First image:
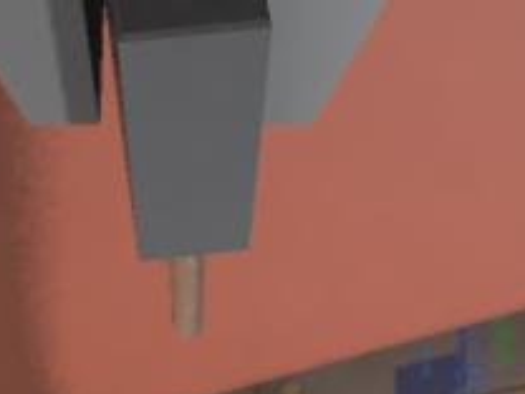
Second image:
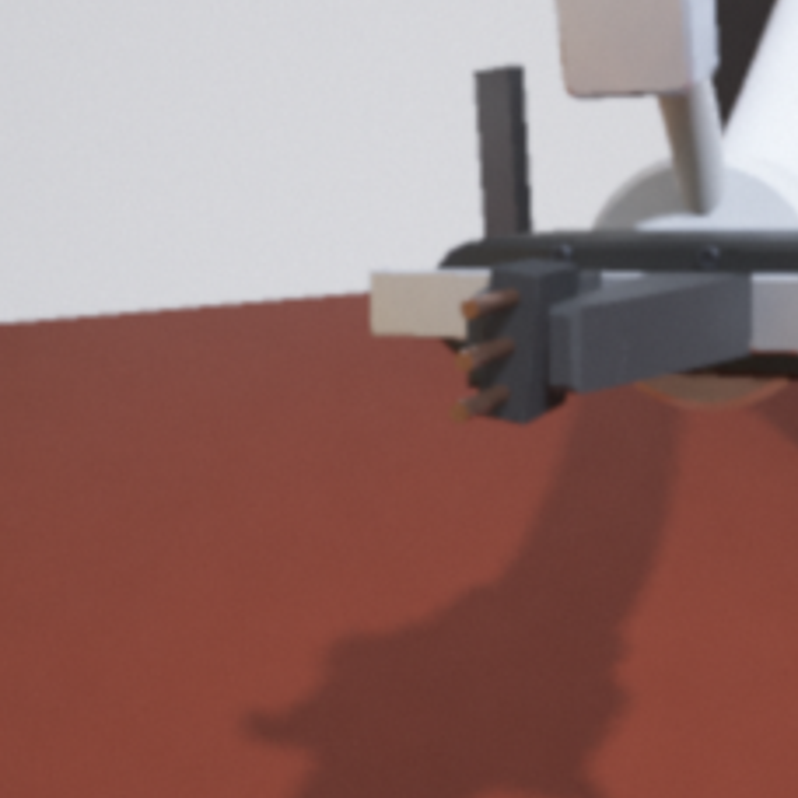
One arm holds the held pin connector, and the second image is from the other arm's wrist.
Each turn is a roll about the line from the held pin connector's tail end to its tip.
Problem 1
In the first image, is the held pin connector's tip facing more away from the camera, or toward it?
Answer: Away

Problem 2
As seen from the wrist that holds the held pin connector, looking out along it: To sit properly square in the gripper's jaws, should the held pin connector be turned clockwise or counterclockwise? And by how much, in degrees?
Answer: Clockwise, 7.5 degrees

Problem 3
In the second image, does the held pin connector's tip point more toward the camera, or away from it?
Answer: Toward
